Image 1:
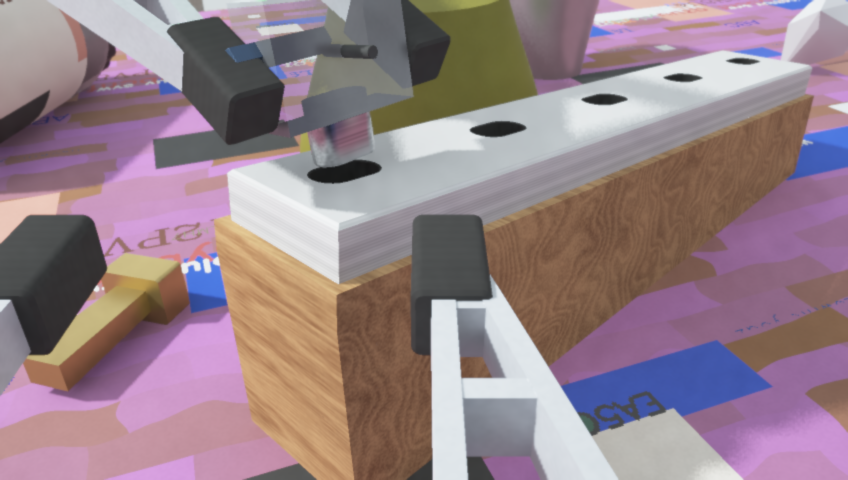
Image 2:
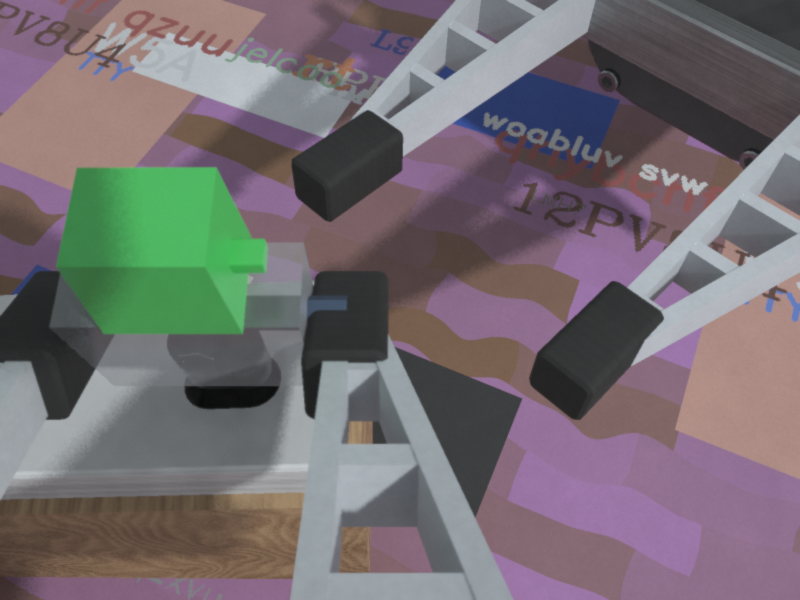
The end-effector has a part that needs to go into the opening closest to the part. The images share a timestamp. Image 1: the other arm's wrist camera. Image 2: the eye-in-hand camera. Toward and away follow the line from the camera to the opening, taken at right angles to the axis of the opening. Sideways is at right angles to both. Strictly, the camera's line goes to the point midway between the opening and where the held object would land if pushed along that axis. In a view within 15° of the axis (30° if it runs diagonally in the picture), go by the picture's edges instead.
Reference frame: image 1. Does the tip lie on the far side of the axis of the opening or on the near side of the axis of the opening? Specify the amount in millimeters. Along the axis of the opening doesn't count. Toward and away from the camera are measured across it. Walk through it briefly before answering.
Image 1: tip at (345, 156), opening at (345, 171)
Image 2: tip at (230, 368), opening at (232, 381)
Let g be the gap along the axis, d the offset away from image 1's camera, and s the offset to the right in image 1
s ≈ 0.0 mm
In image 1 it looks 2.3 mm out along the axis: 0.94 g + 0.35 d = 2.3
In image 2 it looks 0.6 mm across the axis (right is positive): -0.96 d - 0.29 s = 0.6
Solving: g = 2.7 mm, d = -0.6 mm
So: near side, 0.6 mm
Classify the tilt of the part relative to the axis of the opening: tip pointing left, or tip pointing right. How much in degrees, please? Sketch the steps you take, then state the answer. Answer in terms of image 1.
Tip at (345, 156)
20 mm back along its center line: (322, 30)
If it were straight, that would be at (344, 30)
The difference has a component of 21.4 px left
At about 6.67 px/mm, that's 21.4 / 6.67 = 3.2 mm
Its tail end leans asin(3.2 / 20) = 9° that way, so its tip points right
So: right, 9°
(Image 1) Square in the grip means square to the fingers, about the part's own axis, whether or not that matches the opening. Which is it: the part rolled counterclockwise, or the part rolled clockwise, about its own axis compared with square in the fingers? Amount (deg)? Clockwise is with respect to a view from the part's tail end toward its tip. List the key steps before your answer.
Across its tip, its midline runs from (319, 166) to (369, 147)
Square in the fingers, that would run from (319, 166) to (369, 147)
So it's rolled about 0°
So: 0°
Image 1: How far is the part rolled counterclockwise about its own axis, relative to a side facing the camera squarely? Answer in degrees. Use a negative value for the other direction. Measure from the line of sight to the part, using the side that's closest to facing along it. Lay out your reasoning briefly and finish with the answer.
Across its tip, its midline runs from (319, 166) to (369, 147)
Square to the camera, that would run from (312, 162) to (377, 151)
So it's rolled about 36° counterclockwise
So: 36
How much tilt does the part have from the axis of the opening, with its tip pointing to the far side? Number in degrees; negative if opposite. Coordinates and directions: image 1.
-3
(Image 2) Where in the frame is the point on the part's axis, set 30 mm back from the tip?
(169, 266)
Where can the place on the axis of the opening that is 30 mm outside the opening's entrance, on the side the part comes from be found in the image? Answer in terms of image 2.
(152, 251)
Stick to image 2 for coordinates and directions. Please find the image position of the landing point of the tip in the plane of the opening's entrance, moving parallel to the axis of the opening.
(235, 377)
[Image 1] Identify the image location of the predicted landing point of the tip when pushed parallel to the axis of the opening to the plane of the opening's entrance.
(345, 172)
